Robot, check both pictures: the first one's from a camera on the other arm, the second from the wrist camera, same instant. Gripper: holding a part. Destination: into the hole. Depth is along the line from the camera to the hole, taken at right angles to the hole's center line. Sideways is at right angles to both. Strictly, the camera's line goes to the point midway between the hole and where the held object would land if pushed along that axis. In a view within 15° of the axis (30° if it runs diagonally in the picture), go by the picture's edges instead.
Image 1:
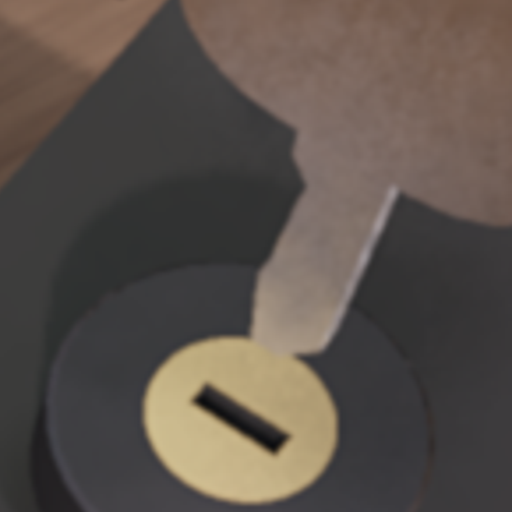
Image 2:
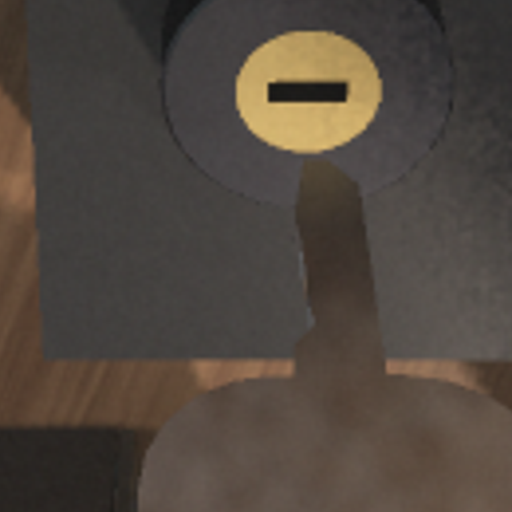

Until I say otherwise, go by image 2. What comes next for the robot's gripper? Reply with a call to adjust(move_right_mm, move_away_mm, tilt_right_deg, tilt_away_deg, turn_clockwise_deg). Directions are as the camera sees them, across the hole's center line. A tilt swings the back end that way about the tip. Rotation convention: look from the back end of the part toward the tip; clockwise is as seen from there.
adjust(0.1, 0.1, 0, 0, 0)

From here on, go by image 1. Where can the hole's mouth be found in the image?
[240, 419]

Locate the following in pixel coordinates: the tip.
[272, 338]

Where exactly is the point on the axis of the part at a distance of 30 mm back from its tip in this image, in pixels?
[388, 59]

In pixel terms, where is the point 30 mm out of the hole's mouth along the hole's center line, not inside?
[347, 163]

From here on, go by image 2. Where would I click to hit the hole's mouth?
[308, 91]

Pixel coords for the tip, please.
[315, 169]

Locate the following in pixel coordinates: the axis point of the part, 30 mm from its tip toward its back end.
[350, 492]

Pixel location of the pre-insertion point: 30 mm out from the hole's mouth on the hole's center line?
[337, 365]

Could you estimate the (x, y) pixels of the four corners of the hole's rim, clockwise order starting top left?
[268, 81], [348, 81], [347, 102], [268, 102]

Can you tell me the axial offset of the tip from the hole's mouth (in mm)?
10.1 mm

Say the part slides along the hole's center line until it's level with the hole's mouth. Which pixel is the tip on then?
[306, 91]

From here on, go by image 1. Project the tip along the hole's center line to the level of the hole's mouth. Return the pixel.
[239, 417]
